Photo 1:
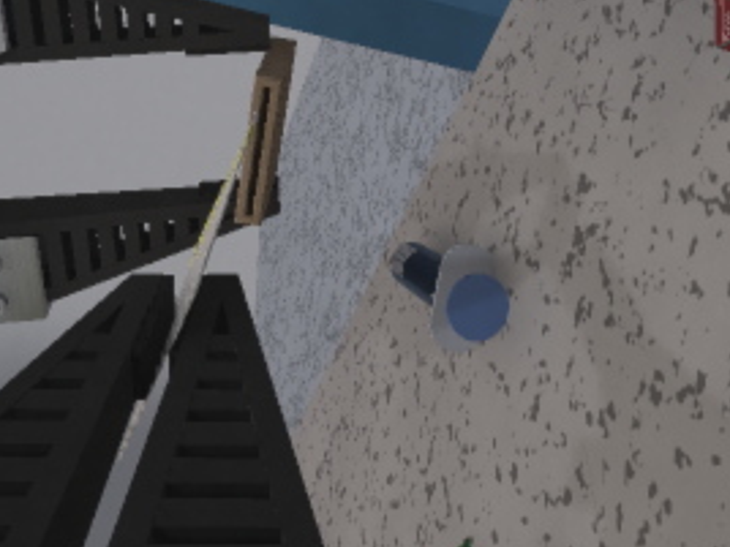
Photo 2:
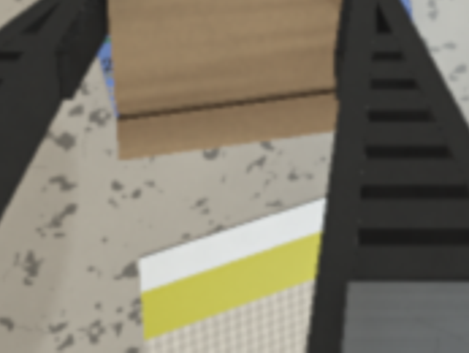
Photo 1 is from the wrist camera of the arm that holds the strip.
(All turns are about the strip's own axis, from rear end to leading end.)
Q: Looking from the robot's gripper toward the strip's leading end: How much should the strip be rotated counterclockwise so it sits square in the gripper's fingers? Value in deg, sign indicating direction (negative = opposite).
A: 24.2
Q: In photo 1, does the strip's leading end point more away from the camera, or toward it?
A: away
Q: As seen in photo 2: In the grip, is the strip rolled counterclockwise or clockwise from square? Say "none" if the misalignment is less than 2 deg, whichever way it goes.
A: counterclockwise
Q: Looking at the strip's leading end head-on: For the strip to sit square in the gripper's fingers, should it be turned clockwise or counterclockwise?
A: clockwise
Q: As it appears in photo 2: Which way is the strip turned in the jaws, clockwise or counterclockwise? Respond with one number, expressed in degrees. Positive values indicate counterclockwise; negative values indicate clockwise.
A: 24.2
